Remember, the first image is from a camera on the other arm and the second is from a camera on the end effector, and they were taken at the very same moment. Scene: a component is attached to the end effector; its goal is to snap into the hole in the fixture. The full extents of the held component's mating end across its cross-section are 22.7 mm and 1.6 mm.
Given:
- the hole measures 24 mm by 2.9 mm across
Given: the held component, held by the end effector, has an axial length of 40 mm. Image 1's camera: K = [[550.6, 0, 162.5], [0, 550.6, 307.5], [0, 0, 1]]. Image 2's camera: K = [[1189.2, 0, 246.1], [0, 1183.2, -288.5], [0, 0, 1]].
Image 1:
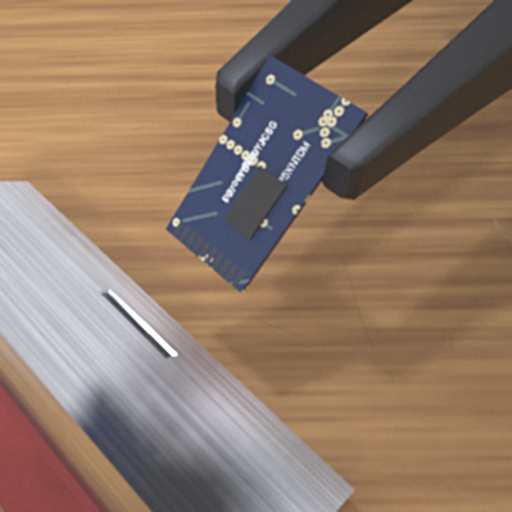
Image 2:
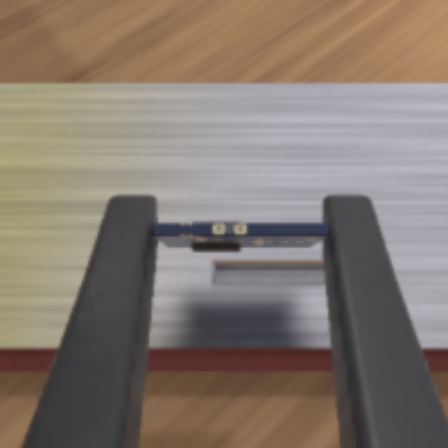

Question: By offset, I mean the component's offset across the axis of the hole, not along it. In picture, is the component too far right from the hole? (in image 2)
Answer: No

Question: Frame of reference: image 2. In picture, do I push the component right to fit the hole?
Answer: Yes

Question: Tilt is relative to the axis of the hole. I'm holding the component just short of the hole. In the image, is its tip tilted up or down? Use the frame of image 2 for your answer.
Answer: Up

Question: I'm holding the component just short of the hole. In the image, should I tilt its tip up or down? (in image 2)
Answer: Down
